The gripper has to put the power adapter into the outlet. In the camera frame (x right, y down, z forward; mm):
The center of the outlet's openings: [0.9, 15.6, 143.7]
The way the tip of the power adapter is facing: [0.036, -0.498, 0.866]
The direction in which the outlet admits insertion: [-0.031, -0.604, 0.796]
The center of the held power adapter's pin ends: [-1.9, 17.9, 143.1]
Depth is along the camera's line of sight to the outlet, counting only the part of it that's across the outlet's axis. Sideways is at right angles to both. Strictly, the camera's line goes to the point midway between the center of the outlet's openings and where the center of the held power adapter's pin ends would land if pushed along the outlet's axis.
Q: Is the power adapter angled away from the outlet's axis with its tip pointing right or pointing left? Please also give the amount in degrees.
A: right, 4°

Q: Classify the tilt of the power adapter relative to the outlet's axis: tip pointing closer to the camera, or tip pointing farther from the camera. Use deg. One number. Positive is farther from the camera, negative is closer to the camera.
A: 7

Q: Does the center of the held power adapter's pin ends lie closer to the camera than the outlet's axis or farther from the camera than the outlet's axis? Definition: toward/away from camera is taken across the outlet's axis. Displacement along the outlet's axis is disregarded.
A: farther

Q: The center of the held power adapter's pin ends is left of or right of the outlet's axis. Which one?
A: left
